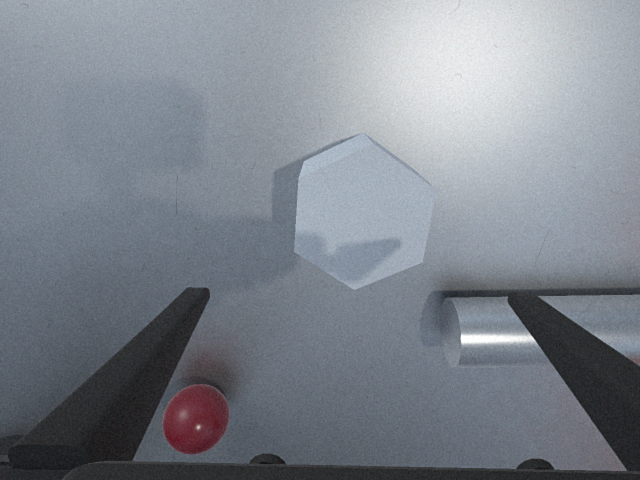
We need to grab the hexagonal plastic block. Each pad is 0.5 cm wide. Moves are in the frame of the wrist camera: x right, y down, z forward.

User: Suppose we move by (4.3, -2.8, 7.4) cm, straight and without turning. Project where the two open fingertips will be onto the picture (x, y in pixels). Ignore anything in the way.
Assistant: (340, 214) and (521, 216)

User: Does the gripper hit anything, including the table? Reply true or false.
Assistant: true
